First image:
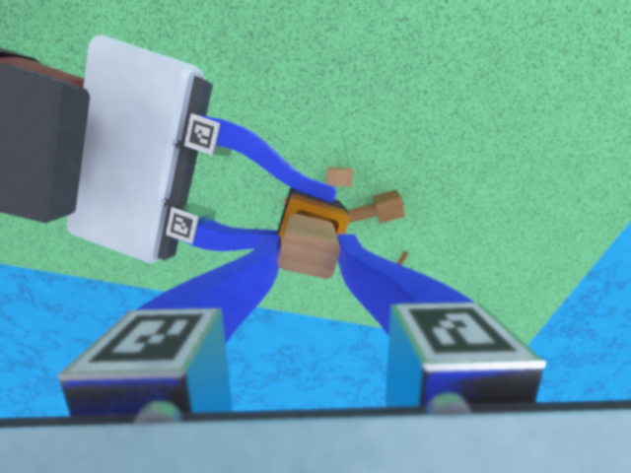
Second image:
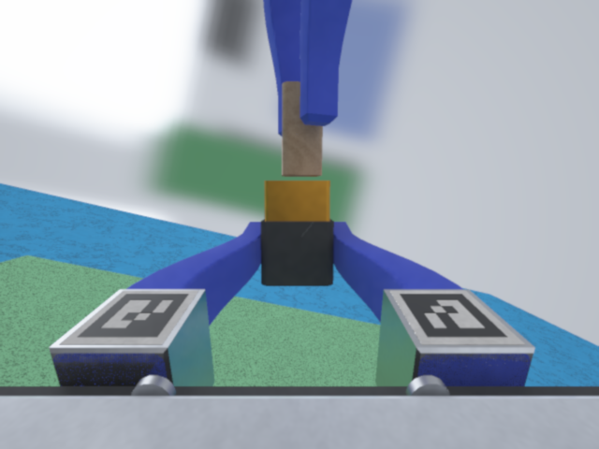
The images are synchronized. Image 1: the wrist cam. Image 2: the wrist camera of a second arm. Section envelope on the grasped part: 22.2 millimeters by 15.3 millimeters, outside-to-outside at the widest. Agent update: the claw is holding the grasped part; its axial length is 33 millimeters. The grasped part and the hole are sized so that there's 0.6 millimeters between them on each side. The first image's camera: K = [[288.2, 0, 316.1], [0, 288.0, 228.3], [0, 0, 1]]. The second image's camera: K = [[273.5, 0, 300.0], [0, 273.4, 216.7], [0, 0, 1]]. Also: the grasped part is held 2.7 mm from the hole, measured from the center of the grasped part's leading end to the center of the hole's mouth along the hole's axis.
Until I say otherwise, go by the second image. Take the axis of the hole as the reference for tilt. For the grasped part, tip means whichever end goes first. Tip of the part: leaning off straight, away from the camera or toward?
Away

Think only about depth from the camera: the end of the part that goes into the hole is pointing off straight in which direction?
Away from the camera

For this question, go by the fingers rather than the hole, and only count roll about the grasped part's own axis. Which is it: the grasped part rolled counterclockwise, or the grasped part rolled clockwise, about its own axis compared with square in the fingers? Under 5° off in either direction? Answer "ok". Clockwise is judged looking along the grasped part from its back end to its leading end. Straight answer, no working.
clockwise

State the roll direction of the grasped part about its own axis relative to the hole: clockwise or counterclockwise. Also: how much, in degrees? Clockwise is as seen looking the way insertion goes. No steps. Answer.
counterclockwise, 4°

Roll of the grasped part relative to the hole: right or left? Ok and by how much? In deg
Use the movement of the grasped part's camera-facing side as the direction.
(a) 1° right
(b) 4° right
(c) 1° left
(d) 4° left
b

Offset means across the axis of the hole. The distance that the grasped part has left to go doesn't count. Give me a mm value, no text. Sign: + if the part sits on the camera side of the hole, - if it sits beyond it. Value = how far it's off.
2.2

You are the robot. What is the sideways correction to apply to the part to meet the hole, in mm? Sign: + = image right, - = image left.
-1.2 mm
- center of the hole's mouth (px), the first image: [313, 230]
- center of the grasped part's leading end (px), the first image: [309, 232]
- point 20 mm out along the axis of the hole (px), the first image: [316, 242]
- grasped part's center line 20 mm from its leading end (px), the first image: [309, 245]
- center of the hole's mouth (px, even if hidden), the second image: [297, 182]
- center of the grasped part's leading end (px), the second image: [300, 175]
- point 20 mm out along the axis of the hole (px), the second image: [297, 134]
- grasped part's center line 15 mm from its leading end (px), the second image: [300, 138]
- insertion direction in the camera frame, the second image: [0.00, 1.00, 0.07]
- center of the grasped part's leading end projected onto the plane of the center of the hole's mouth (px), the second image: [300, 182]
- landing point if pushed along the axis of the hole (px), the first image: [309, 231]
